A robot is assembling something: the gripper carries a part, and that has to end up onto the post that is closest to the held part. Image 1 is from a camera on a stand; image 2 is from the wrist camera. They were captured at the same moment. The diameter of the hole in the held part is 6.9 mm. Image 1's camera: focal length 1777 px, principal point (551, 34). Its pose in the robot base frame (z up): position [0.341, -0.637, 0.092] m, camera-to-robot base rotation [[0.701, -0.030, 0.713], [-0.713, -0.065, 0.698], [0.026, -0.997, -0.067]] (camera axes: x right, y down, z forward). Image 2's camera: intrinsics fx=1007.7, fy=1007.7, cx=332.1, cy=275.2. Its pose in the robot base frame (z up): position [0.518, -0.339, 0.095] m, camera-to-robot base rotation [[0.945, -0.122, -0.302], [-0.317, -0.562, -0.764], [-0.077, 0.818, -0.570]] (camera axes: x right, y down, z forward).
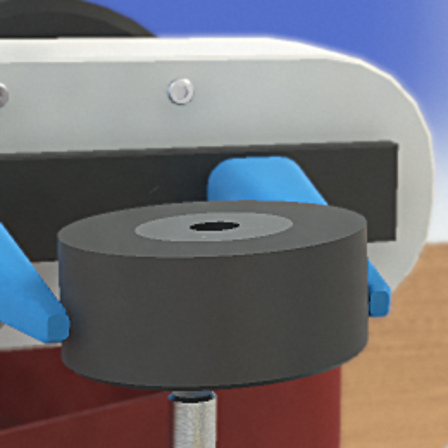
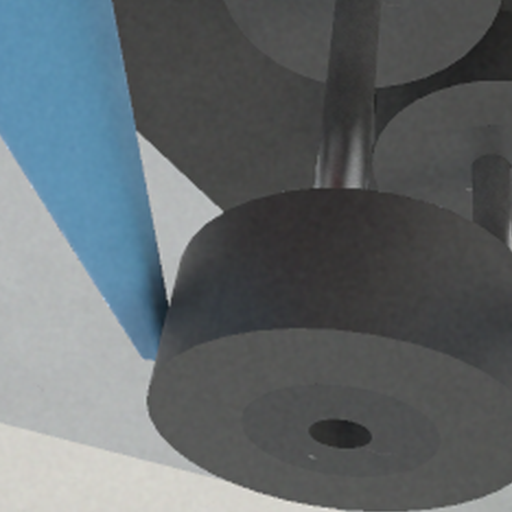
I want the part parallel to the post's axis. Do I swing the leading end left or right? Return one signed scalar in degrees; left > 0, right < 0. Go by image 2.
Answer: 2
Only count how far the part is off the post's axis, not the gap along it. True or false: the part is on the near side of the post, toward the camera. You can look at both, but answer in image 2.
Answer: False
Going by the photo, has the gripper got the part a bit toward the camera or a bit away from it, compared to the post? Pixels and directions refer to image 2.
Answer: A bit away from the camera, 1.9 mm.
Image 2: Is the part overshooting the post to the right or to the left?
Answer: right
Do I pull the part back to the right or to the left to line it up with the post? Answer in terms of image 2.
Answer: left
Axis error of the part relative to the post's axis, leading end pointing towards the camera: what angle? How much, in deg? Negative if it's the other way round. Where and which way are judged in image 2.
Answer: 0
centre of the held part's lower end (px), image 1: (217, 350)
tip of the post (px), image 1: (192, 392)
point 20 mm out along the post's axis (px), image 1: (194, 251)
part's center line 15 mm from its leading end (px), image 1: (214, 244)
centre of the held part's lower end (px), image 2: (356, 299)
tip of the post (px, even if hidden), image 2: (335, 245)
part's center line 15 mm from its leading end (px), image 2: (342, 412)
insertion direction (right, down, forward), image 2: [0.08, -0.82, 0.57]
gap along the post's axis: 6.2 mm
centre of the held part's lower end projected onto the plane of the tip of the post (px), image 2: (359, 257)
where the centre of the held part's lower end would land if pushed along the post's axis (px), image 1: (217, 394)
